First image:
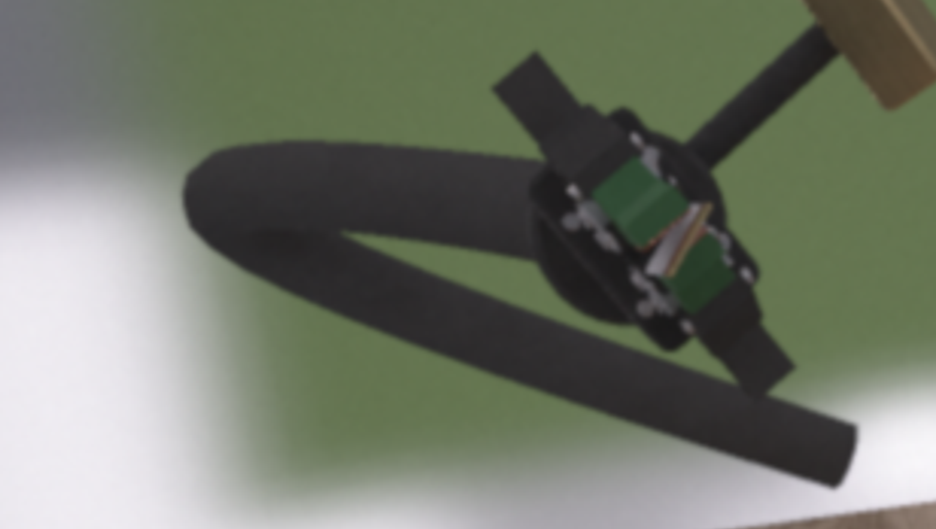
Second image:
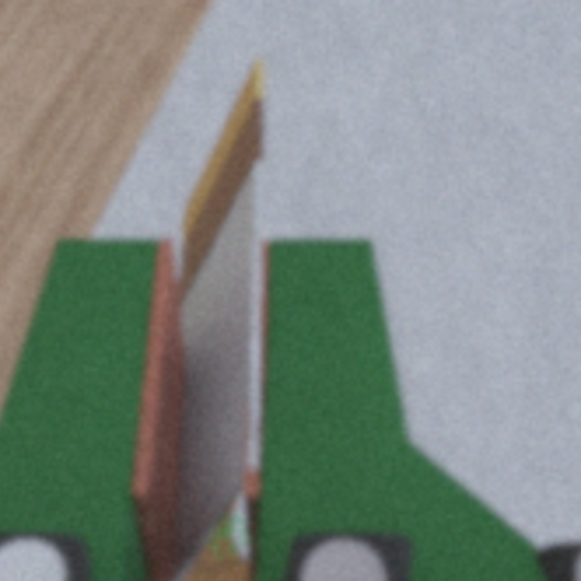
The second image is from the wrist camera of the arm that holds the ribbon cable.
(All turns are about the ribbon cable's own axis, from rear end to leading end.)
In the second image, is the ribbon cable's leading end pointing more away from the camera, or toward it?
away

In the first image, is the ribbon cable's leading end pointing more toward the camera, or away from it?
toward

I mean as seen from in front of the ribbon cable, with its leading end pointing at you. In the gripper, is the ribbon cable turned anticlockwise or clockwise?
anticlockwise

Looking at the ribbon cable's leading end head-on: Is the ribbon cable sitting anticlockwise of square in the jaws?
yes
